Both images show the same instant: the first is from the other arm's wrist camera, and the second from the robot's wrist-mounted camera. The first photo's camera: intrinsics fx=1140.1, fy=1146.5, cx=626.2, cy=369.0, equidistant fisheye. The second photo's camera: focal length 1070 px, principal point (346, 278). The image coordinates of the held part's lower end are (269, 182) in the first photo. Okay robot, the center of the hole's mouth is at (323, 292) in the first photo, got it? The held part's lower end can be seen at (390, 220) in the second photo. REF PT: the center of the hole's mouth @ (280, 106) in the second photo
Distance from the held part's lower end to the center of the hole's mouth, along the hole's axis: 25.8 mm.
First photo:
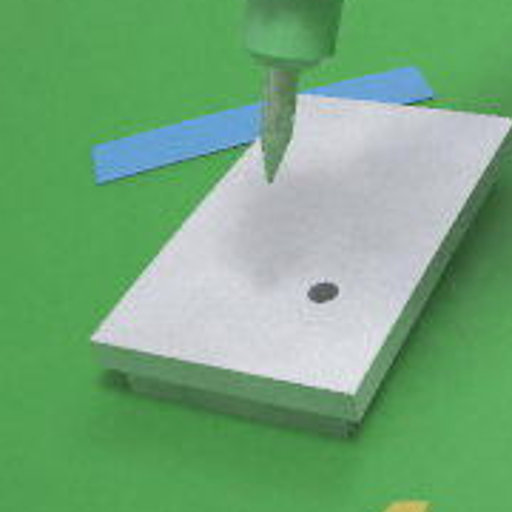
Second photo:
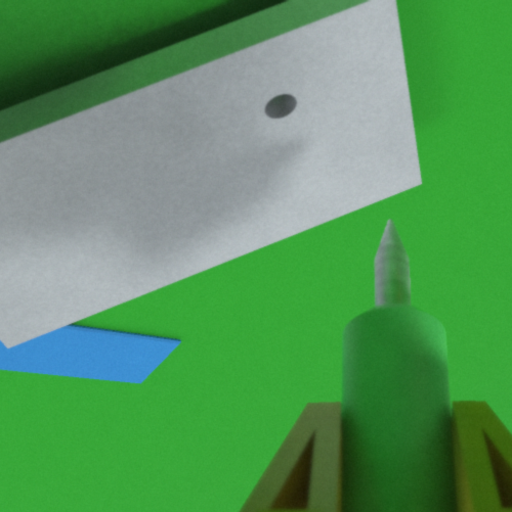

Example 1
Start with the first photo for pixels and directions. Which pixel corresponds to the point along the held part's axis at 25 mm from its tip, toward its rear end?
(293, 9)

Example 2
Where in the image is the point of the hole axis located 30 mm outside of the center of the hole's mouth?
(294, 131)

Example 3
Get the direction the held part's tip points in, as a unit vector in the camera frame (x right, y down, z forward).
[-0.22, 0.88, 0.42]

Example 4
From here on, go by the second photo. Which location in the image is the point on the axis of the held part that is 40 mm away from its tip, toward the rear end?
(398, 480)

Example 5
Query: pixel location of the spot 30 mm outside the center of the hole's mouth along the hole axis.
(350, 260)

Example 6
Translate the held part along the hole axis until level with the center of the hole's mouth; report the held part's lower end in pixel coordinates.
(327, 93)

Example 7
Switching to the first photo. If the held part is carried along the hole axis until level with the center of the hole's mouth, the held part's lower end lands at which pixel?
(297, 321)

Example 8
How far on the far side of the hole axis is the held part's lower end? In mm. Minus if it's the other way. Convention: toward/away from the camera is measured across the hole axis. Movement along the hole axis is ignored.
-5.7

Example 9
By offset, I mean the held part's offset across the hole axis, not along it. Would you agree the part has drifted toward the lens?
Yes

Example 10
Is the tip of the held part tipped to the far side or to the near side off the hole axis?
Near side

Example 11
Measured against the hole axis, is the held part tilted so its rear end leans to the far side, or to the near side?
Far side

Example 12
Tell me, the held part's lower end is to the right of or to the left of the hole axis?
Left

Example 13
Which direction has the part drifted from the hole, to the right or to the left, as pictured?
It has drifted to the left.
